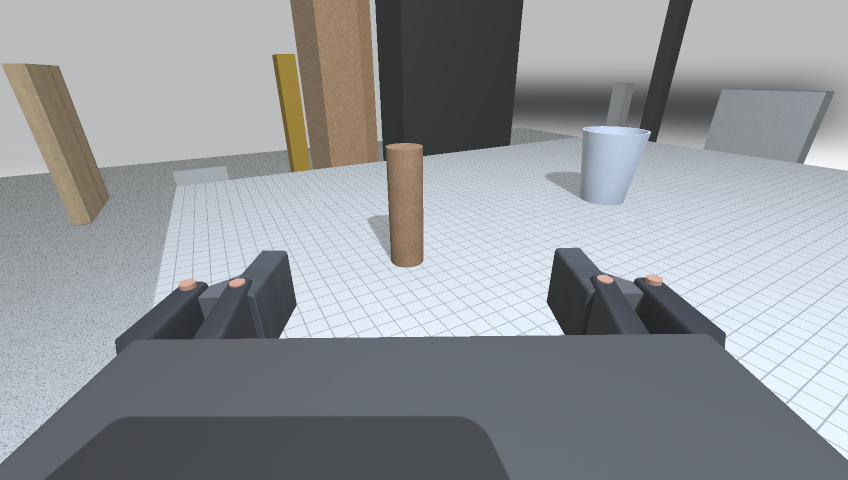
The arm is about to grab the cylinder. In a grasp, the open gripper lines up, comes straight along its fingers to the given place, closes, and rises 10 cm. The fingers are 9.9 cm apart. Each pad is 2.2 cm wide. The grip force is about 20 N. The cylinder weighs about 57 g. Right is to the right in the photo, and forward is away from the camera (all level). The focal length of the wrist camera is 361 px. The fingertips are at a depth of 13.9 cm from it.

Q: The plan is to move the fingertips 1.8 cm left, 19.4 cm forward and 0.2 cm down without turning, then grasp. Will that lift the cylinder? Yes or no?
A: No

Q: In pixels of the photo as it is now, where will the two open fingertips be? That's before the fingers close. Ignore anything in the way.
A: [346, 165] and [459, 164]

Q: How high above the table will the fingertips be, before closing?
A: 9.8 cm

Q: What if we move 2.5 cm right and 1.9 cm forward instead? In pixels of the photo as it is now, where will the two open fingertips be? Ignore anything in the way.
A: [365, 256] and [594, 254]

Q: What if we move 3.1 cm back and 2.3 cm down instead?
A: [272, 386] and [569, 382]

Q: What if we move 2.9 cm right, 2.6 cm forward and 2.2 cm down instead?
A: [379, 289] and [587, 287]

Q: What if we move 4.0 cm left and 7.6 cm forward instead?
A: [267, 211] and [439, 209]

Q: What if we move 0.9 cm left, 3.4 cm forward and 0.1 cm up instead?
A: [296, 239] and [508, 237]

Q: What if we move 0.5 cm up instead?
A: [290, 267] and [552, 264]

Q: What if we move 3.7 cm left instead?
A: [195, 279] and [453, 277]

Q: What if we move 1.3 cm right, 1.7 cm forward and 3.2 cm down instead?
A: [344, 320] and [557, 317]
